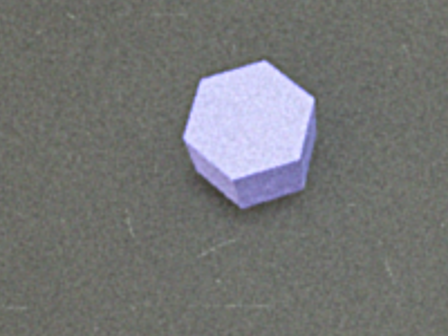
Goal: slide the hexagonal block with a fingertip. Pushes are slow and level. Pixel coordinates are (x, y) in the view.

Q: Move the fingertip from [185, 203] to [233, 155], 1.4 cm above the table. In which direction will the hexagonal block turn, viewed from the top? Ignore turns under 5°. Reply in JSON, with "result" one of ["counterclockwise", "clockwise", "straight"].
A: {"result": "straight"}
